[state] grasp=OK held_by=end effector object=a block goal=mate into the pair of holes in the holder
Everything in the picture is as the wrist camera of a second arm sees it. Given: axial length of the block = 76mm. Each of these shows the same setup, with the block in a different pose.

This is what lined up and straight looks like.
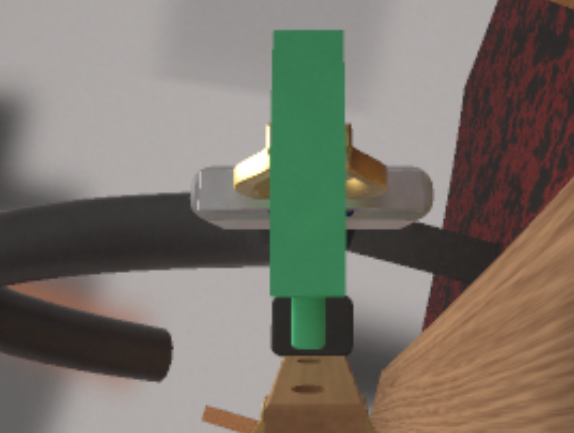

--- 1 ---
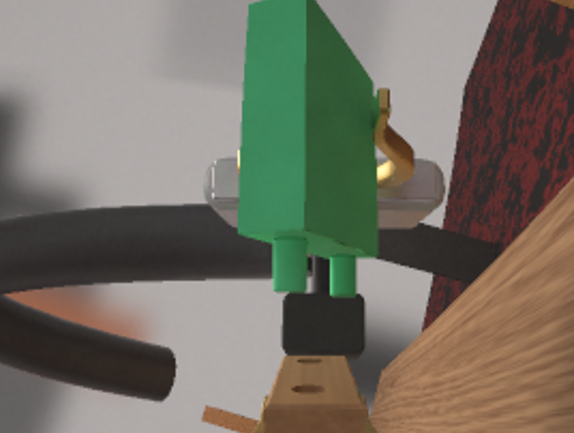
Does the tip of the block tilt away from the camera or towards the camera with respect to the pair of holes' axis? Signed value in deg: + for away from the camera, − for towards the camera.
-5
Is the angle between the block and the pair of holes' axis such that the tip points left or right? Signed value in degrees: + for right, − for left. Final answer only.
0
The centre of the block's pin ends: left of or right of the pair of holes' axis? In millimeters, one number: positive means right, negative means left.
3.1
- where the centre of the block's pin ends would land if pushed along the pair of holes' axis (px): (320, 375)
